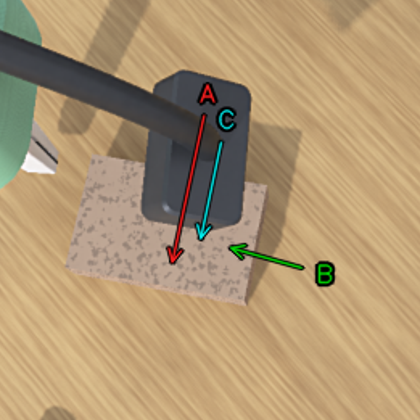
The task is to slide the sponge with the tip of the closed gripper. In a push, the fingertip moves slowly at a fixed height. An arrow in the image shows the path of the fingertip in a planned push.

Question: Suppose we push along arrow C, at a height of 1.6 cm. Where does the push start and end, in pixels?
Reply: From (221, 142) to (200, 238)

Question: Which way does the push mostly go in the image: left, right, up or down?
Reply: down

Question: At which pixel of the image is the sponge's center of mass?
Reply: (169, 230)

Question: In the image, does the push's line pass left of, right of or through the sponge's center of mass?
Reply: Right of it

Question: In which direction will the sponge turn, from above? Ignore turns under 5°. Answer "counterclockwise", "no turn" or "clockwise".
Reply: clockwise
